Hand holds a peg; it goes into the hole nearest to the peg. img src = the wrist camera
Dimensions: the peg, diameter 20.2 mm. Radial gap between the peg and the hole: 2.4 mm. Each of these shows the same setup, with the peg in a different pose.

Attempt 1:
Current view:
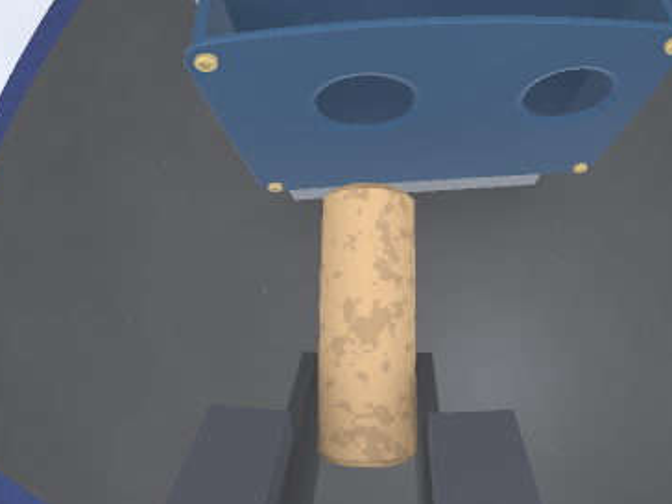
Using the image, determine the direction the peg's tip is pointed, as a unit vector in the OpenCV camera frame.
[0.00, -0.96, 0.29]
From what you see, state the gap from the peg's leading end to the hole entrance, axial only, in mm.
25

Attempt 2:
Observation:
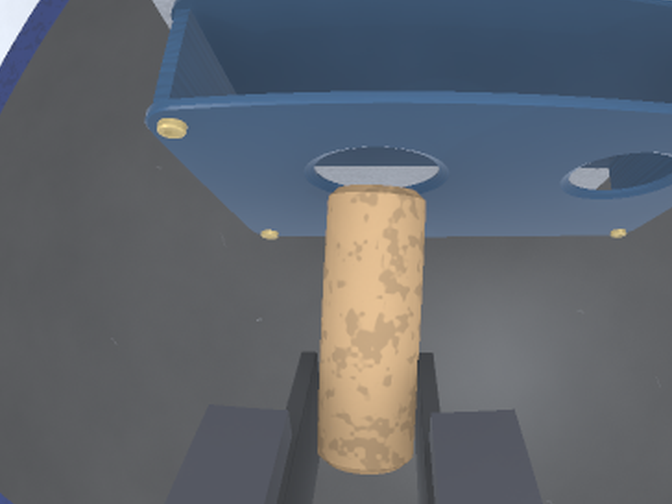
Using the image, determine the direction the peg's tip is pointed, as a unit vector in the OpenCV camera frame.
[0.05, -0.99, 0.12]
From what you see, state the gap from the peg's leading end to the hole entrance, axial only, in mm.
2

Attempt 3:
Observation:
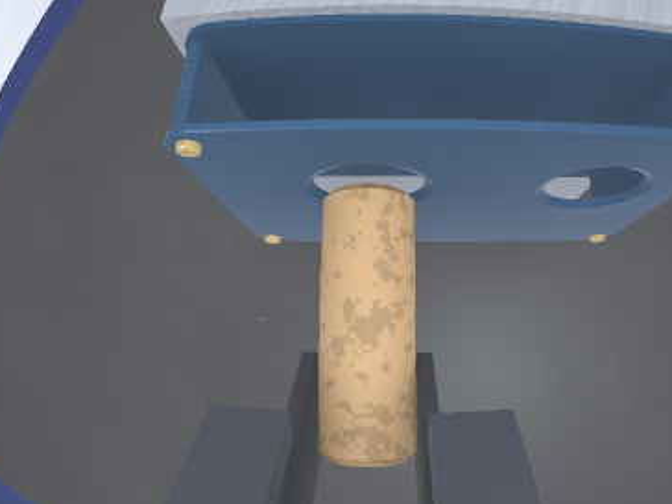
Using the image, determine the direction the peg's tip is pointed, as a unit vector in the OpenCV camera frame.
[0.00, -0.96, 0.29]
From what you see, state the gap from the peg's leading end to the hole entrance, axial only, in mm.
2

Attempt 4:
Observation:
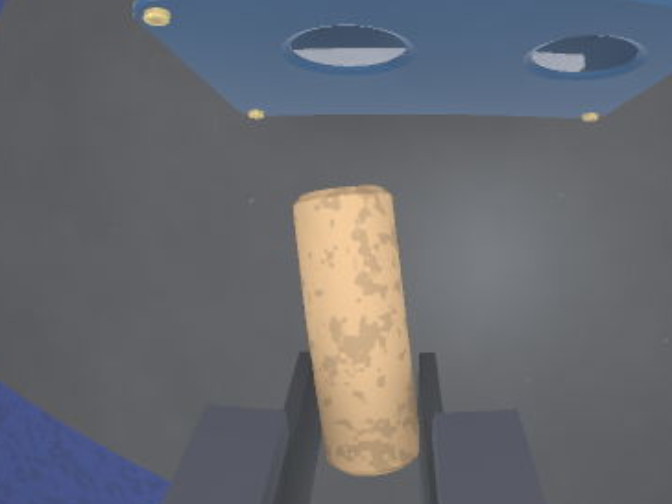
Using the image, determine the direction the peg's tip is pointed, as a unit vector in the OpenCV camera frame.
[-0.12, -0.99, 0.07]
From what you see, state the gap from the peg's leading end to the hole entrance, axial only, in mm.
30

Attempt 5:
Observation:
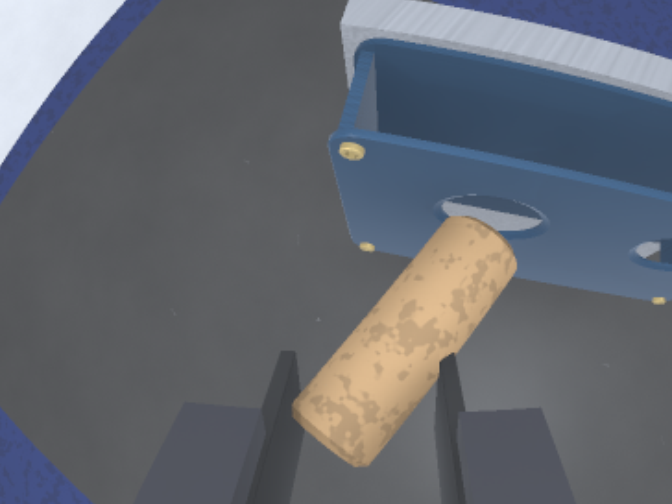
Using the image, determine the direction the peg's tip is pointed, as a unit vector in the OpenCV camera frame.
[0.62, -0.70, 0.37]
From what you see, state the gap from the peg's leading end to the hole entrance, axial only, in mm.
7

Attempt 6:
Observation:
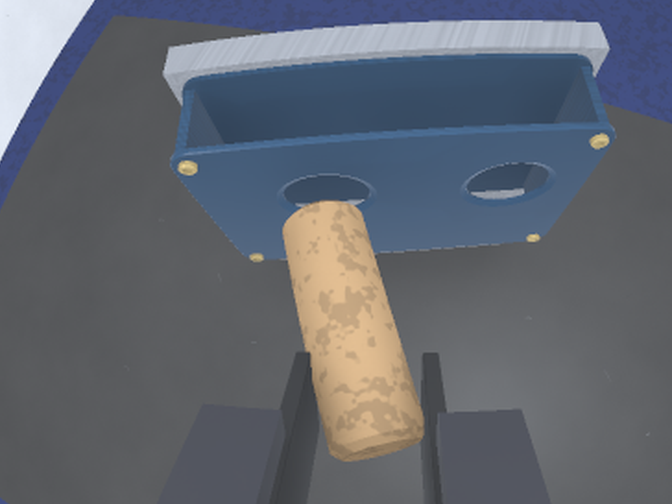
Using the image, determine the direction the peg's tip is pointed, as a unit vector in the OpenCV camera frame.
[-0.27, -0.79, 0.55]
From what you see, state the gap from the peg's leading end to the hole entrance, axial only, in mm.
14

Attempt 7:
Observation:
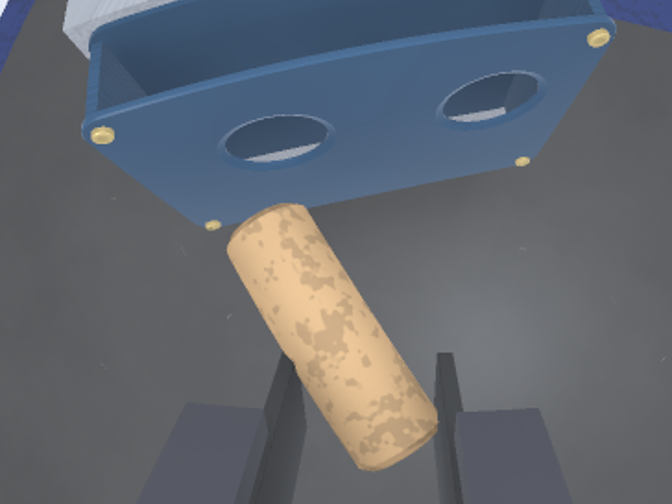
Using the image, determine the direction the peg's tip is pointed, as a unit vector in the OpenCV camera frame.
[-0.55, -0.81, 0.23]
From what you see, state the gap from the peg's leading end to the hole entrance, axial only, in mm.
19

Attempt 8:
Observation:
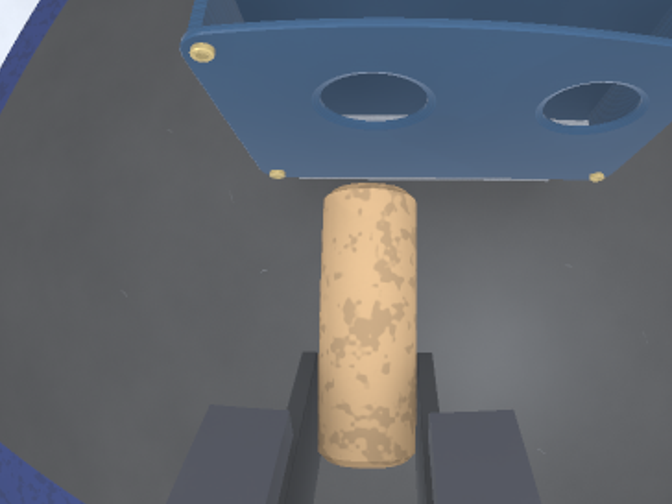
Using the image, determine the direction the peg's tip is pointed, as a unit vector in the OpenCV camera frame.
[0.01, -0.96, 0.27]
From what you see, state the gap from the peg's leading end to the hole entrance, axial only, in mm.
21
